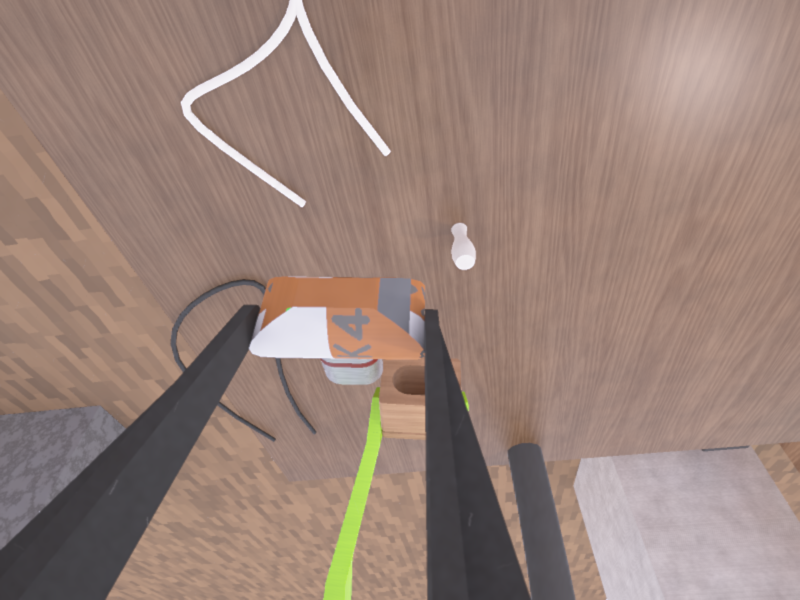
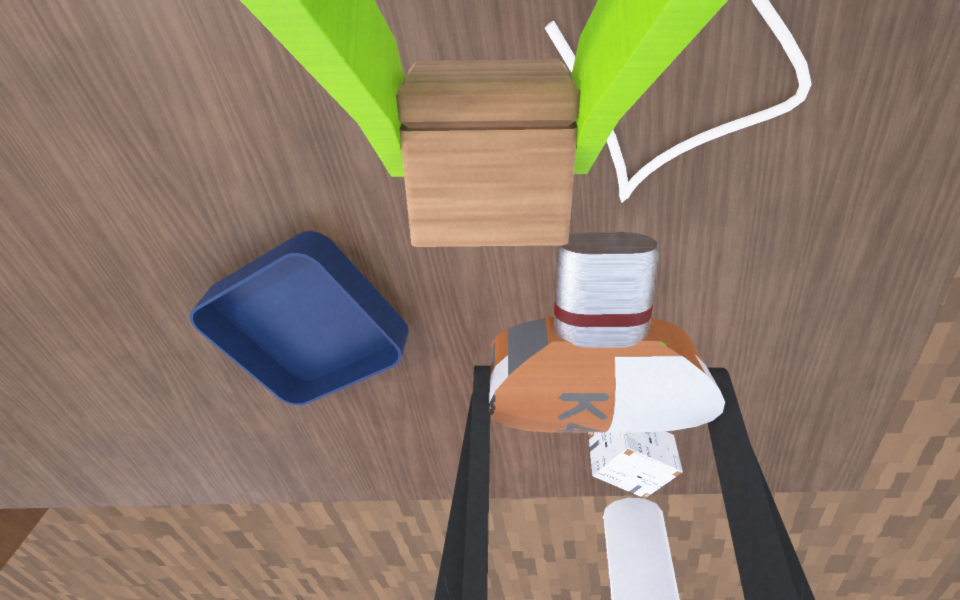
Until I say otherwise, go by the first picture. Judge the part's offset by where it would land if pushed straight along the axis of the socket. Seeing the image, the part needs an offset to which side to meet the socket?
The right

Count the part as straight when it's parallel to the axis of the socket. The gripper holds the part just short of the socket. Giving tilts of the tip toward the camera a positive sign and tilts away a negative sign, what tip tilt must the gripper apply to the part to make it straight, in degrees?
+6°

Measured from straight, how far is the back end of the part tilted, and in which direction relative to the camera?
6°, toward the camera

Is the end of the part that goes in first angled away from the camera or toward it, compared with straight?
away

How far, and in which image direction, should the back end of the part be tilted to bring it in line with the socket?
2° to the right

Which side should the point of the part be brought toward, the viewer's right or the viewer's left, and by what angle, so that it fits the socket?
The viewer's left, 2°

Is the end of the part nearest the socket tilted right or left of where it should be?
right

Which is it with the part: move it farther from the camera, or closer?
Move it closer to the camera, 3.4 mm.
